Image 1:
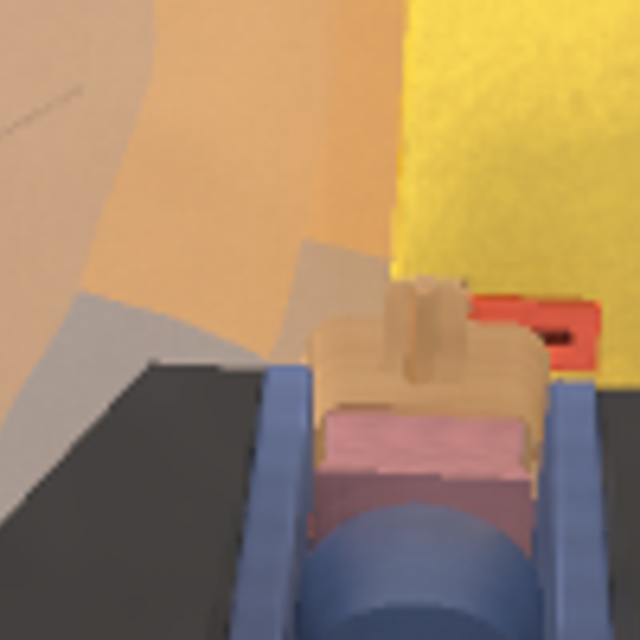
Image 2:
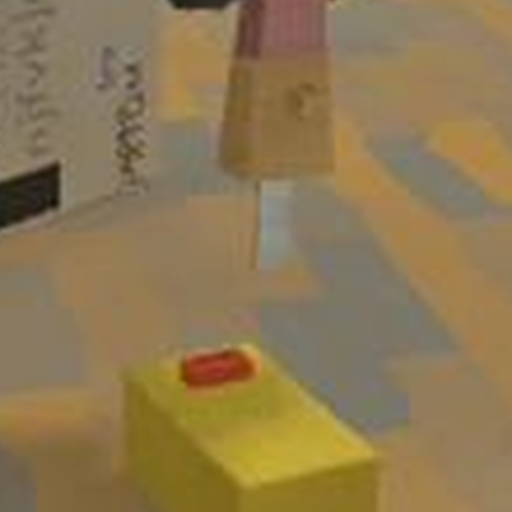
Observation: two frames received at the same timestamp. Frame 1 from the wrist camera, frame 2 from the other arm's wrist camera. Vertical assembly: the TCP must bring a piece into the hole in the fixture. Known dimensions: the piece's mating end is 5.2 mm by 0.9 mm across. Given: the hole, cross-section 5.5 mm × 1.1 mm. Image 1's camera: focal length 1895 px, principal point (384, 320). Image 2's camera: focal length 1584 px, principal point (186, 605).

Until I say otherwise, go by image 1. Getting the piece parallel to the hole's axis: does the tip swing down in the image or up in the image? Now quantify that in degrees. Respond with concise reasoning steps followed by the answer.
Tip at (425, 357)
30 mm back along its center line: (422, 503)
If it were straight, that would be at (445, 464)
The difference has a component of 39.7 px down in the image
At about 20.84 px/mm, that's 39.7 / 20.84 = 1.9 mm
Its tail end leans asin(1.9 / 30) = 4° that way, so its tip points up in the image
Answer: down, 4°
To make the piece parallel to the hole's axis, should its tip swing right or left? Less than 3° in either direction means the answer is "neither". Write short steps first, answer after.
Tip at (425, 357)
30 mm back along its center line: (422, 503)
If it were straight, that would be at (445, 464)
The difference has a component of 23.2 px left
At about 21.34 px/mm, that's 23.2 / 21.34 = 1.1 mm
Its tail end leans asin(1.1 / 30) = 2° that way, so its tip points right
Answer: neither
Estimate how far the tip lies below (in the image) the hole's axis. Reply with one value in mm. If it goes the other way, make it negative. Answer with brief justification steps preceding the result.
Tip at (425, 357), hole at (534, 336)
Gap along the axis ≈ 11.4 mm
Pushed straight in, it lands at (419, 329)
Its miss has a component of 7.6 px up in the image
Scale that way ≈ 14.44 px/mm
Offset = 7.6 / 14.44 = 0.5 mm
Answer: -0.5
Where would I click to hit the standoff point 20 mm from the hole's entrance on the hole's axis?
(565, 390)
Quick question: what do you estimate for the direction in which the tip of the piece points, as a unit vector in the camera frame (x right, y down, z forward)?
[0.03, -0.21, 0.98]
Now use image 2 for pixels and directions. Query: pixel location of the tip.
(271, 269)
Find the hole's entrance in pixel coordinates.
(216, 357)
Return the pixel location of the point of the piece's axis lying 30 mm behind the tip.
(281, 33)
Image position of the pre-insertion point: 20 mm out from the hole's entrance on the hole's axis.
(219, 215)
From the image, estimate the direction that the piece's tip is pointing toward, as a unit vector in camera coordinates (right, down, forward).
[-0.01, 0.86, 0.51]
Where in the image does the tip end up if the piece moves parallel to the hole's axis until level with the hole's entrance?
(268, 347)
